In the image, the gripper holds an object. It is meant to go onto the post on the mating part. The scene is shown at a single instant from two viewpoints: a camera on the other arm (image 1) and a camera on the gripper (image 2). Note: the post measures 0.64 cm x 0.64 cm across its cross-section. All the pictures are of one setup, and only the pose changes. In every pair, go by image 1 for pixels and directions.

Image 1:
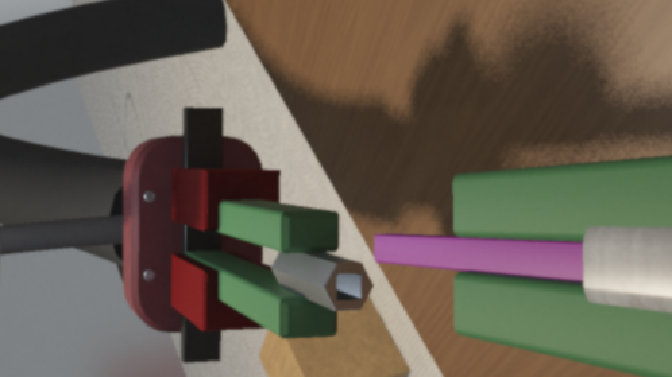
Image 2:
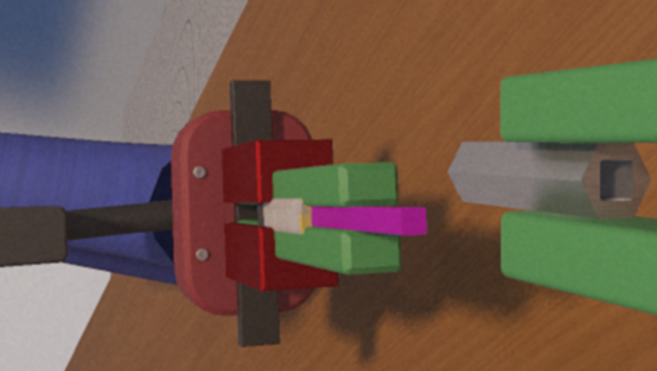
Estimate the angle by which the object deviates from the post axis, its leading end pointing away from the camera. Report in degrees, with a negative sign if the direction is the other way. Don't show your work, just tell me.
-3
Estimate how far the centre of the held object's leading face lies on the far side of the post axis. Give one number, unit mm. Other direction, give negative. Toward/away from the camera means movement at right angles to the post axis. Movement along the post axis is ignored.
4.6
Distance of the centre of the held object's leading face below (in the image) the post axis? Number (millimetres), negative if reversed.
10.4
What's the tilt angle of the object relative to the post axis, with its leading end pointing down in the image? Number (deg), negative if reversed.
5
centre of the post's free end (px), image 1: x=386, y=247
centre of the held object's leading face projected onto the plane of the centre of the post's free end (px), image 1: x=399, y=295

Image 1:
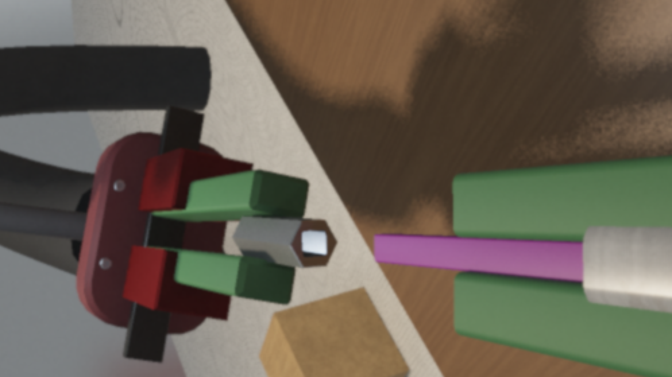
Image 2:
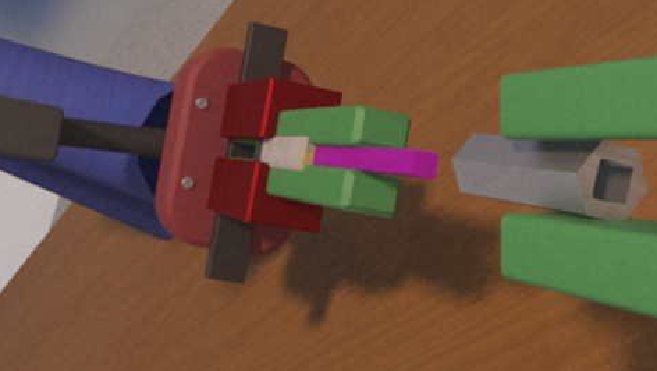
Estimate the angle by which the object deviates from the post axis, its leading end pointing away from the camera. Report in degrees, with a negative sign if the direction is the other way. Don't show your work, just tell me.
2
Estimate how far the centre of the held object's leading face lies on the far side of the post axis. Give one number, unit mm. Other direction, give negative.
-3.9
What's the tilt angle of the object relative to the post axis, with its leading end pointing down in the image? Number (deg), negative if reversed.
2
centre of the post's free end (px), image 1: x=386, y=247
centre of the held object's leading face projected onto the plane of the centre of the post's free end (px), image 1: x=371, y=247
